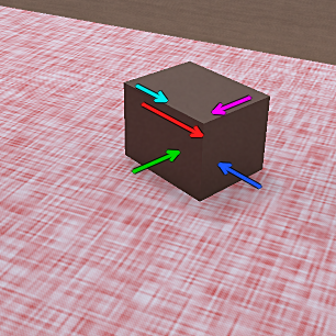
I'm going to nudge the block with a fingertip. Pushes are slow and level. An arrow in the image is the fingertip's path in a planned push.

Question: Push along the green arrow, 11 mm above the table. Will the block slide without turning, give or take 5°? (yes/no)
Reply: yes
